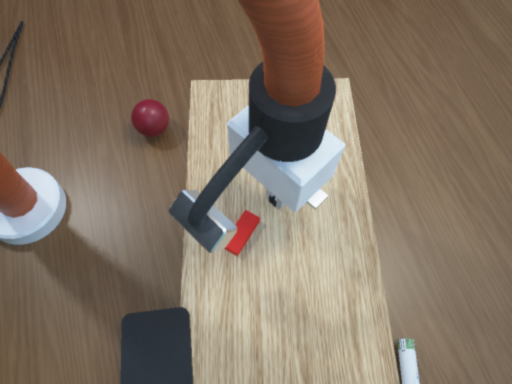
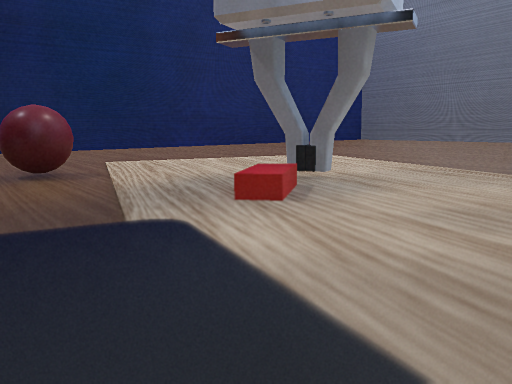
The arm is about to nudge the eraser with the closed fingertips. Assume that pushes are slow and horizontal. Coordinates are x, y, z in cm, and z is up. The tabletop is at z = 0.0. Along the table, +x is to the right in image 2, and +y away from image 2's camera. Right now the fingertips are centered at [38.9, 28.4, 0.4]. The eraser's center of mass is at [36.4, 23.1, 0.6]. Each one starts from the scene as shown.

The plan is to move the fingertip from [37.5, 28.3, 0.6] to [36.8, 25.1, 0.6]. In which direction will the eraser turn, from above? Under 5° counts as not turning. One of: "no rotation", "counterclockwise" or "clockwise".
no rotation

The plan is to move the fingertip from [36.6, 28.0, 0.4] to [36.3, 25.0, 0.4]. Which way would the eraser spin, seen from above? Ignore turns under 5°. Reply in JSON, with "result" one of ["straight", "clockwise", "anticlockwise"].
{"result": "straight"}

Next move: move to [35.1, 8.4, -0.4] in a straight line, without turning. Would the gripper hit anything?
Yes

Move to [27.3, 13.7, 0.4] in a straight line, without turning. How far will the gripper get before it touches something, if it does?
About 2.7 cm

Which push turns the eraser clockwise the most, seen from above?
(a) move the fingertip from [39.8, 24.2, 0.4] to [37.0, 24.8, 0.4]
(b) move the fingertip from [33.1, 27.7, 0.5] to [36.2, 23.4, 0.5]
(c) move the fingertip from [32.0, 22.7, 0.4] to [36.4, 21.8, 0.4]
(b)
